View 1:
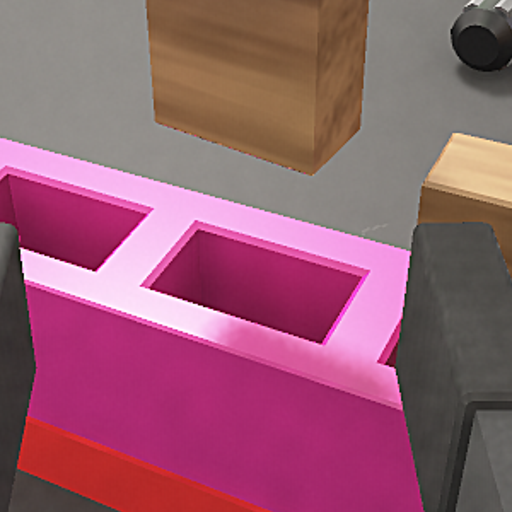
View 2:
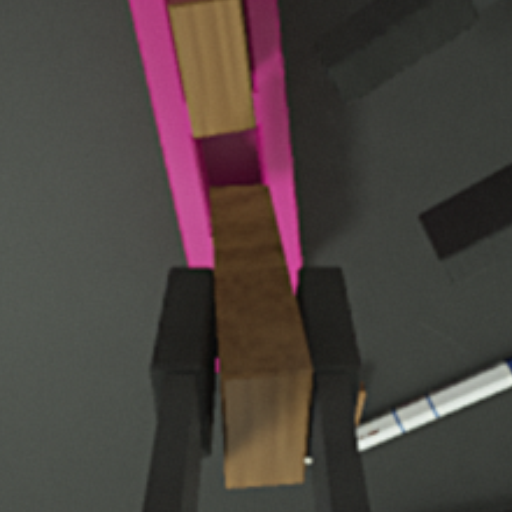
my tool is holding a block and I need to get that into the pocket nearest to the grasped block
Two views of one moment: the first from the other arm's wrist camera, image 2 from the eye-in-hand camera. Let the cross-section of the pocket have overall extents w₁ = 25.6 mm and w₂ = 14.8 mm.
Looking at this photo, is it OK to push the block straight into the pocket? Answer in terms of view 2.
No. Roll the block 7 deg counterclockwise, as seen from its rear end. Then push it straight in.
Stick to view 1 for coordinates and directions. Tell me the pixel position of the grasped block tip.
[256, 128]
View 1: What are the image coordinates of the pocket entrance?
[255, 278]
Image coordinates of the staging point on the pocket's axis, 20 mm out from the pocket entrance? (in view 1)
[254, 156]
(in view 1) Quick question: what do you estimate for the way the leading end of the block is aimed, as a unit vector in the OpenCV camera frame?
[0.03, 0.77, 0.63]
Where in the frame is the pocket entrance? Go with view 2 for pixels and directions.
[234, 183]
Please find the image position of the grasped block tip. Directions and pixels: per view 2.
[240, 234]
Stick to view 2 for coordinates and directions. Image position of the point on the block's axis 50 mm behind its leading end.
[264, 419]
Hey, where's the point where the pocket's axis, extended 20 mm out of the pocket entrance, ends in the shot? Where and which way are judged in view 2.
[240, 225]
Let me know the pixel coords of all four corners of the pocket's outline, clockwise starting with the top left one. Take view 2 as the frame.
[193, 136], [259, 126], [271, 225], [212, 234]
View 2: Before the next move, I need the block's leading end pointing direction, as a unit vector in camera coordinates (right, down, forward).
[-0.08, -0.58, 0.81]
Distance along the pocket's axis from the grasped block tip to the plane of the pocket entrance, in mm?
24.0 mm
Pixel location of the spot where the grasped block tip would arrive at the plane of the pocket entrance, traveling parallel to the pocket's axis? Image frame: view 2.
[233, 182]
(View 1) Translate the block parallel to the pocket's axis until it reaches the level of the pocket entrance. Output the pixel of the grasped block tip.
[257, 277]
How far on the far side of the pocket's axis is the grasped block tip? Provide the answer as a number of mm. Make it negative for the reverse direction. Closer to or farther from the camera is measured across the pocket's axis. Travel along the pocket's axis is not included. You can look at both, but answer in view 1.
0.1
